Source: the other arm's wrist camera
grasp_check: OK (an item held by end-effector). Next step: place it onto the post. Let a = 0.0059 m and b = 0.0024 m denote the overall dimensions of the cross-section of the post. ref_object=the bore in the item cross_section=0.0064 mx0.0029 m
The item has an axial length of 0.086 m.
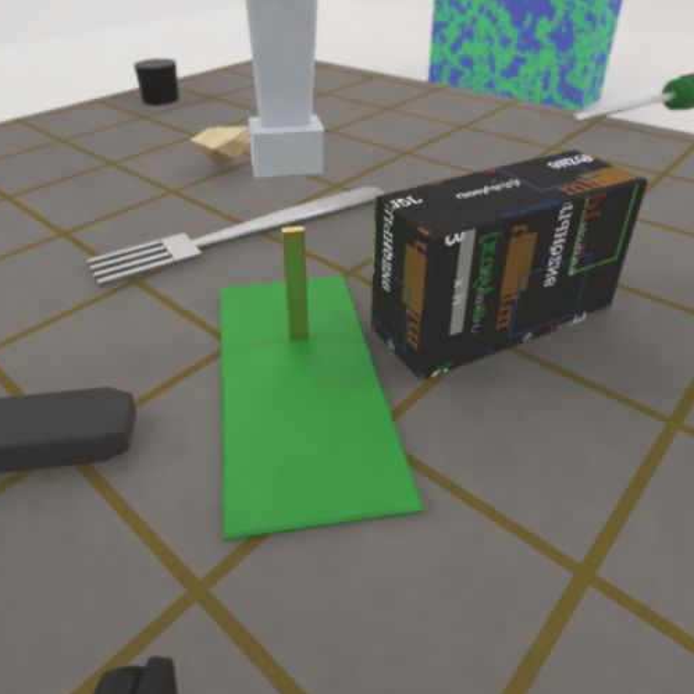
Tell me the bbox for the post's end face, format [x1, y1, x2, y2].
[281, 226, 304, 232]
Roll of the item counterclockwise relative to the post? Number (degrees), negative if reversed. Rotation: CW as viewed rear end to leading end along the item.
0
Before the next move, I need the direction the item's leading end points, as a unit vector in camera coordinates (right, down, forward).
[0.00, 0.85, 0.52]
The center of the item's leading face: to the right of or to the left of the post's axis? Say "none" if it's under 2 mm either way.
none
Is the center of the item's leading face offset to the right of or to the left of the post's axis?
Left
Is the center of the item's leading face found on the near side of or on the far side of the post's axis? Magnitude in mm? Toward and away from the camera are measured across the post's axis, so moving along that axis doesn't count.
2.6 mm to the far side
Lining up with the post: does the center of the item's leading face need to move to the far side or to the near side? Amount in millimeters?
2.6 mm to the near side
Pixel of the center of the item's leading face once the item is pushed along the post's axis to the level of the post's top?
[290, 224]
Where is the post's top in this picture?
[293, 229]
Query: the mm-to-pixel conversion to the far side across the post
1.8
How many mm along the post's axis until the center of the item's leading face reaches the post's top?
16.7 mm
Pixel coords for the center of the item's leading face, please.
[286, 166]
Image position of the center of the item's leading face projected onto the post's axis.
[289, 170]
